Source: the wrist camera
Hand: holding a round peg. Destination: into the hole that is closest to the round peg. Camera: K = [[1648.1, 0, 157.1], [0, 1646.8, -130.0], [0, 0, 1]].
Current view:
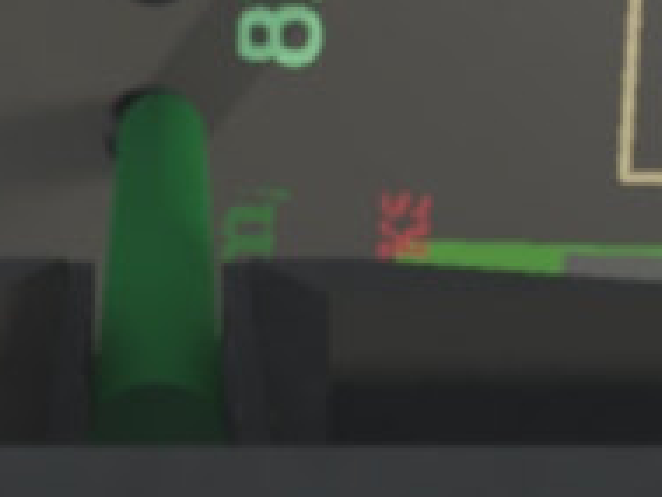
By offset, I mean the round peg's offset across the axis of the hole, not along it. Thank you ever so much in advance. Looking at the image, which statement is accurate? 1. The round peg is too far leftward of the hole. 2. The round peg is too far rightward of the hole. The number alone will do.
2
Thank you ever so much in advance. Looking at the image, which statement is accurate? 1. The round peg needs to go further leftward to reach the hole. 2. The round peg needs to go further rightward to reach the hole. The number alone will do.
1
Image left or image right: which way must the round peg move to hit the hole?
Image left
